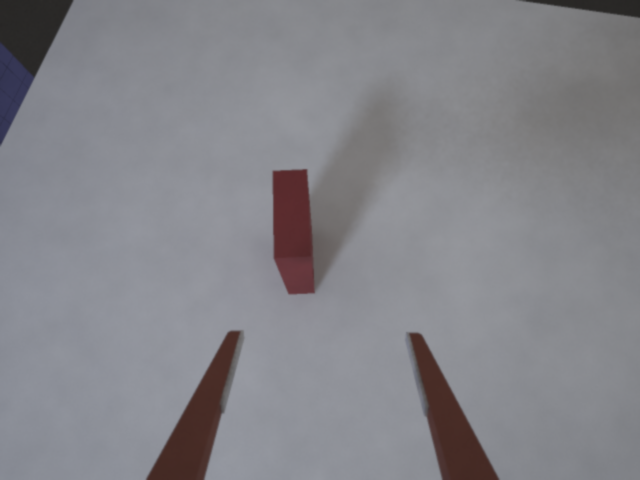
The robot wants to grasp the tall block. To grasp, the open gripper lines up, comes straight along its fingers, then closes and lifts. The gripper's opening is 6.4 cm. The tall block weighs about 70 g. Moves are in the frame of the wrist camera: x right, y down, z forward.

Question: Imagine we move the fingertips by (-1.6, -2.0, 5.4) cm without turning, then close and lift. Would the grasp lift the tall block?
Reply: No

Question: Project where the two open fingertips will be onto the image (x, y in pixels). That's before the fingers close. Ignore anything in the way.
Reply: (232, 274) and (353, 275)

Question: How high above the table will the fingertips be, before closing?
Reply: 7.1 cm

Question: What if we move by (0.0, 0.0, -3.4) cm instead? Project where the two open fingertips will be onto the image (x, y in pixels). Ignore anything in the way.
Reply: (224, 358) and (427, 360)

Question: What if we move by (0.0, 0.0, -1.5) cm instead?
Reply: (236, 342) and (413, 344)
